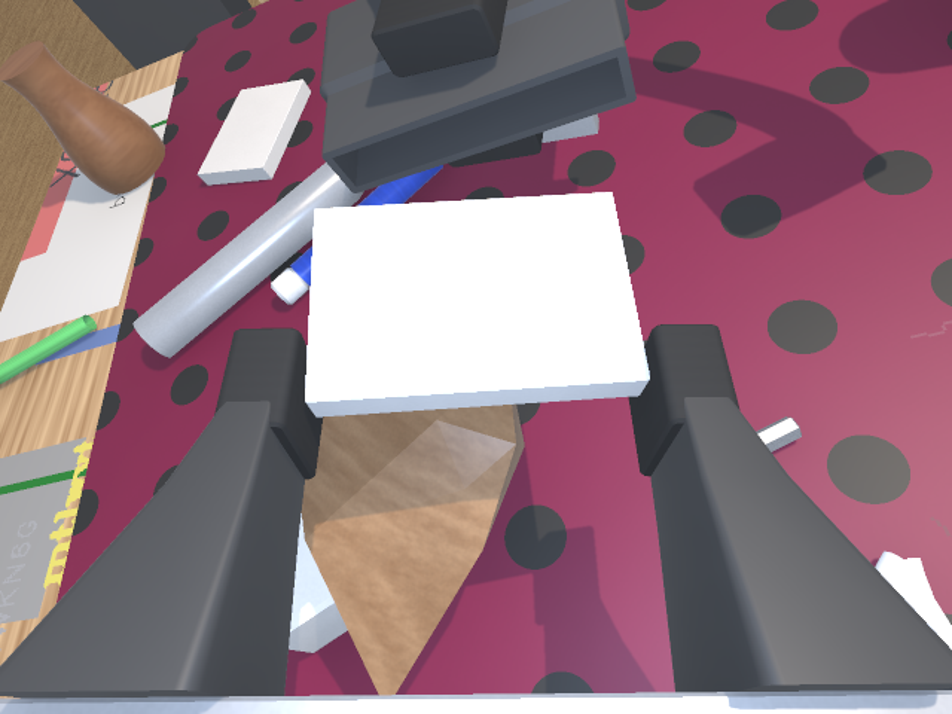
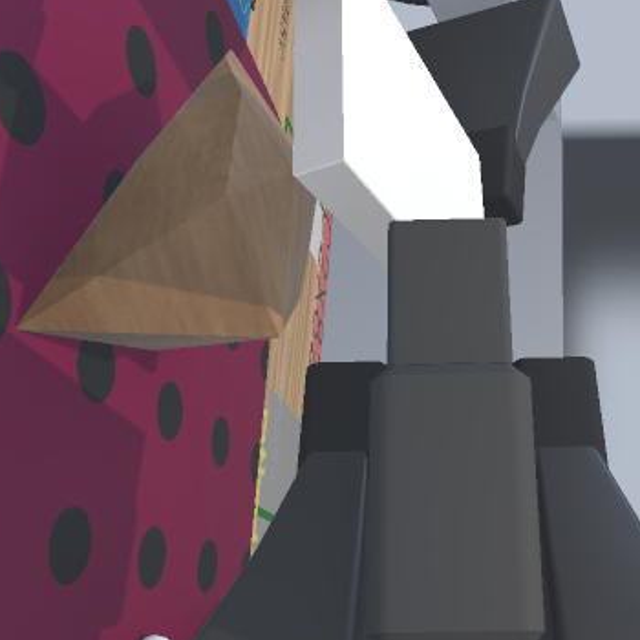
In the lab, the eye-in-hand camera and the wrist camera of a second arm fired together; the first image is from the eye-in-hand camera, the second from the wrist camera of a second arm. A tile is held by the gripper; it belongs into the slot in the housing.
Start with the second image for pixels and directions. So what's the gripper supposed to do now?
Swing the tile's tail end 2° right, pivoting on its leading end. Twist it 22° counterclockwise, as seen from its tail end. Move the tile 5.0 mm right and 4.4 mm toward the camera. Then slide it straight in.

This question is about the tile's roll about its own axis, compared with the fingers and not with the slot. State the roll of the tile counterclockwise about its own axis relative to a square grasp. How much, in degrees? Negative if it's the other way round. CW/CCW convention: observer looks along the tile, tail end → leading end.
0

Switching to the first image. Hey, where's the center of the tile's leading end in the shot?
(464,211)

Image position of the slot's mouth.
(472,128)

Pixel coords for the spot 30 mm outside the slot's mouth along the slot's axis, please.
(480,267)

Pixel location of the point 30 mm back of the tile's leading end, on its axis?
(476,365)

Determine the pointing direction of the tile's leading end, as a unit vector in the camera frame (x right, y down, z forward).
[-0.07, -0.90, 0.43]

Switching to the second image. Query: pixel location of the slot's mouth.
(449,341)

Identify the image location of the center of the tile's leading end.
(412,268)

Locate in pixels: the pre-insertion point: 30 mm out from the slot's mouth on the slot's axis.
(445,152)

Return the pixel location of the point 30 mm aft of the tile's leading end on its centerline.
(404,97)

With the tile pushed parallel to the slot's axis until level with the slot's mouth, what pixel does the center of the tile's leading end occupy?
(412,355)

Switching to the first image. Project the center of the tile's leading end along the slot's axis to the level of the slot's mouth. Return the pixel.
(462,155)

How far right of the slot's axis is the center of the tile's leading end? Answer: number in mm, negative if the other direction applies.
-2.2

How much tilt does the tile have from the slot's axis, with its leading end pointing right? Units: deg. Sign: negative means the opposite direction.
-1

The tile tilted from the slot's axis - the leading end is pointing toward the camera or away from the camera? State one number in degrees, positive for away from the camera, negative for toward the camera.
-2
